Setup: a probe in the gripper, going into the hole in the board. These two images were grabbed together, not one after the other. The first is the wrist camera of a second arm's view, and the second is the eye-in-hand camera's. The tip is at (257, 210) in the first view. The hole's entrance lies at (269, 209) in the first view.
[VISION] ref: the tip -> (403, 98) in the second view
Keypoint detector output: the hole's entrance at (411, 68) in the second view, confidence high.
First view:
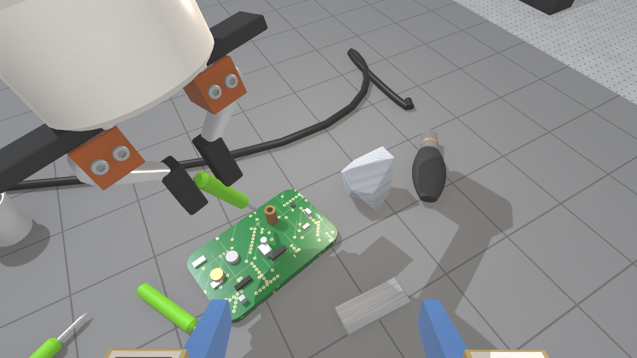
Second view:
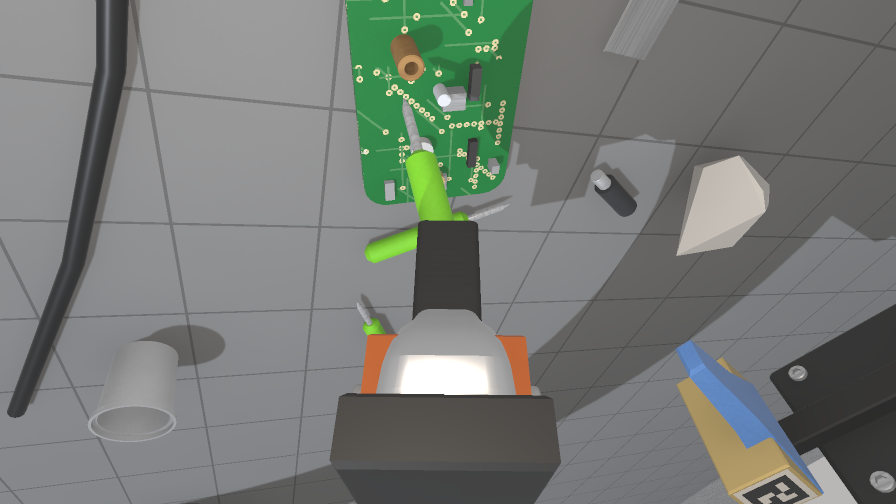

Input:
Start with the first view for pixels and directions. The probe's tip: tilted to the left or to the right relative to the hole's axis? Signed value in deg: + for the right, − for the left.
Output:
20.4
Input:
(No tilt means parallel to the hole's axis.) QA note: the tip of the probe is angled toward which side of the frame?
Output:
Right
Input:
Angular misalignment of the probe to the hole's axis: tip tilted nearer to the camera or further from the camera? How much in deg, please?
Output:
13.0 degrees further
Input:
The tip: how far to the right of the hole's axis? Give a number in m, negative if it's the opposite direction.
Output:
-0.0069
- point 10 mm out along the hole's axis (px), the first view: (267, 200)
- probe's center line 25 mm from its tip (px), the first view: (236, 198)
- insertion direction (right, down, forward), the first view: [0.03, 0.62, 0.78]
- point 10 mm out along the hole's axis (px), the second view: (419, 88)
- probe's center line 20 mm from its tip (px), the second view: (422, 165)
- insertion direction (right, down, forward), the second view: [-0.23, -0.71, 0.66]
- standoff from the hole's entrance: 0.0029 m
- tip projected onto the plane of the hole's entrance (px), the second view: (401, 92)
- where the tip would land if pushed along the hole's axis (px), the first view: (258, 212)
